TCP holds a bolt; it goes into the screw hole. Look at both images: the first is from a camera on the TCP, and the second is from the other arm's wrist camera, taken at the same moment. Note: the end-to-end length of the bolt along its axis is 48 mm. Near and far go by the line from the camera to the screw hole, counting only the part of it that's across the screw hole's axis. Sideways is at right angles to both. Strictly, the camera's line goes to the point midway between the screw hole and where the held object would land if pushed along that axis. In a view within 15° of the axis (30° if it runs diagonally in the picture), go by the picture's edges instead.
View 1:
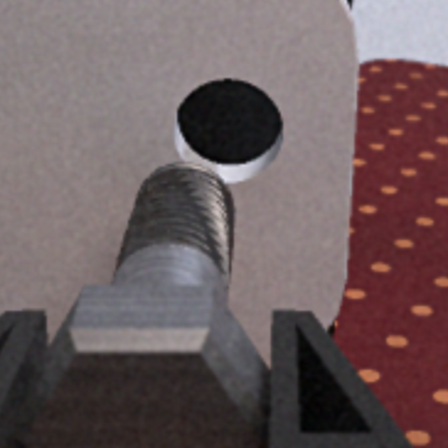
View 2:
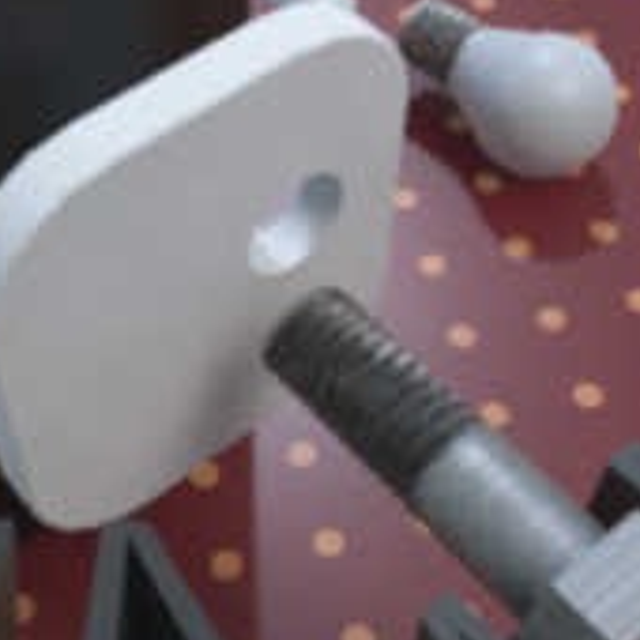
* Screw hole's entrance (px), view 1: [228, 131]
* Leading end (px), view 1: [185, 207]
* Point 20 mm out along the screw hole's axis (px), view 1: [221, 193]
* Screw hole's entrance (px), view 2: [296, 224]
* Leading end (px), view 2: [301, 326]
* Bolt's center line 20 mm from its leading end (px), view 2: [432, 451]
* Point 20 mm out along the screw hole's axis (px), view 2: [428, 344]
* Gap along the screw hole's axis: 6.4 mm
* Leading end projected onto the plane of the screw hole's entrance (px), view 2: [263, 289]
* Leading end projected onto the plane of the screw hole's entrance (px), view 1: [189, 187]
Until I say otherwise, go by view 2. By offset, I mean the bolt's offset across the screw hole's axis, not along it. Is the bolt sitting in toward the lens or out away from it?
out
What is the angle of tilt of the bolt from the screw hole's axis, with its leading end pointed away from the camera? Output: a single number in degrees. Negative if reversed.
0
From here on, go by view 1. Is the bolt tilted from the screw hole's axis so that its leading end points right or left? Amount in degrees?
0°
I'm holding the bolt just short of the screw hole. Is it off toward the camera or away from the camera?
It's off away from the camera.
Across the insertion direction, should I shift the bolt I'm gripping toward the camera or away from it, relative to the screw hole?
I should shift it toward the camera.
